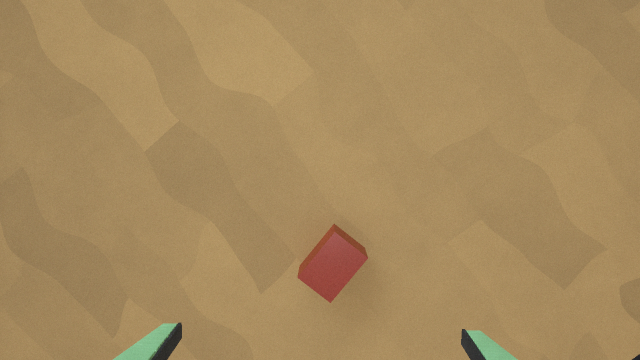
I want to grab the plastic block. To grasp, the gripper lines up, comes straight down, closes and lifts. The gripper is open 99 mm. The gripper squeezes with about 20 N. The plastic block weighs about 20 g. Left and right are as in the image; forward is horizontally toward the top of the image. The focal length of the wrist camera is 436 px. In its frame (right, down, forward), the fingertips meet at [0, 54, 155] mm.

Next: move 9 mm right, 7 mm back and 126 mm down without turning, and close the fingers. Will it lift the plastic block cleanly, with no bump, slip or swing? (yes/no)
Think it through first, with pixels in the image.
Open fingertips: [260, 249] and [414, 252]
Their height above the table: 10 mm
Way in: clear.
The fingers overlap it by 13 mm from their tips.
Width at the pads: 34 mm
Once gripped, the pads press on it about 10° from head-on.
Weight: about 20 g
Center of mass: [332, 262], 8 mm horizontally from the middle of where it's gripped
The pads can hold that.
Answer: yes

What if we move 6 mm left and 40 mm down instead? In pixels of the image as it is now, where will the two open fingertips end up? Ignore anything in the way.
[196, 288] and [419, 293]

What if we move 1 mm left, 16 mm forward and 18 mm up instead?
[157, 307] and [476, 314]

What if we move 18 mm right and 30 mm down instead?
[248, 296] and [482, 302]

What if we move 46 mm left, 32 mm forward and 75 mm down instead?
[138, 204] and [329, 208]
